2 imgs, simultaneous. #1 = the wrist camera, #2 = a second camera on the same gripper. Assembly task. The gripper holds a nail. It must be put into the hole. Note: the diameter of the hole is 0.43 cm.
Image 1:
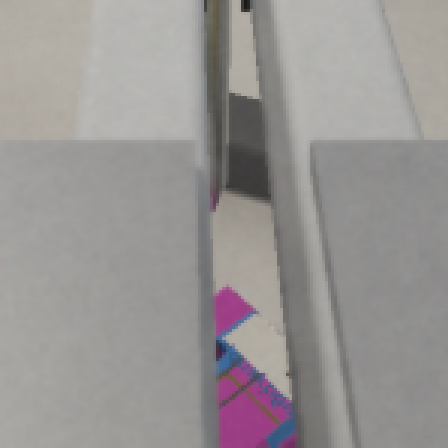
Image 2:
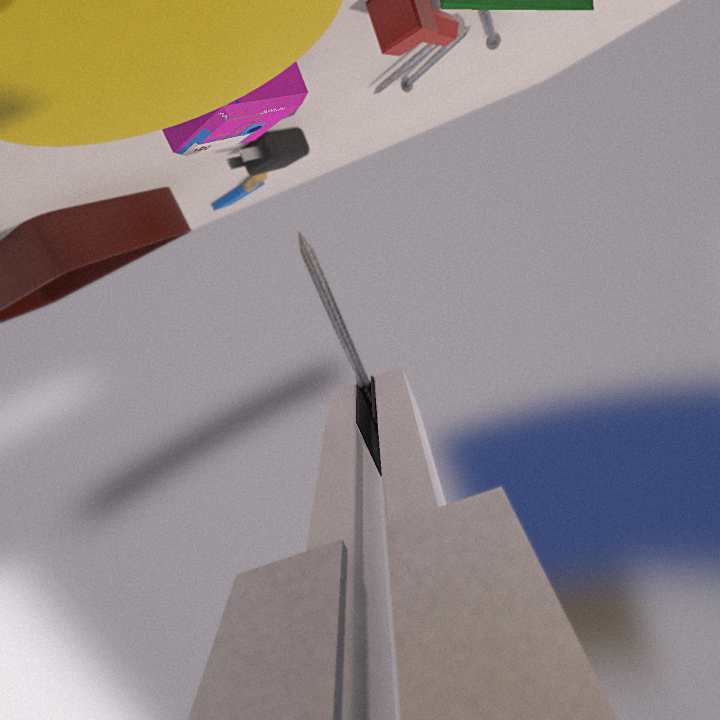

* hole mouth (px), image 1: [211, 350]
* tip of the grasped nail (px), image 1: [213, 211]
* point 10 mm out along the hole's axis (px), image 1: [211, 301]
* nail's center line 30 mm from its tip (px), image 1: [215, 39]
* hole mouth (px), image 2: [254, 129]
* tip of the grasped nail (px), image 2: [298, 231]
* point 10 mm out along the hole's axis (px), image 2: [271, 168]
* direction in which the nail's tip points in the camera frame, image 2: [-0.37, -0.88, -0.30]
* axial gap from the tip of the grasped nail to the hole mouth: 27.4 mm
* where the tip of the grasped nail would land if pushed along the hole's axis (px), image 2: [254, 129]
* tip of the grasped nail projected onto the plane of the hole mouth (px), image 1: [211, 350]
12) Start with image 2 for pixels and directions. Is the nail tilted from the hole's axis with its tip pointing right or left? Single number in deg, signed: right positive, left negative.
0
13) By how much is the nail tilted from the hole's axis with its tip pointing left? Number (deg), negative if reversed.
0
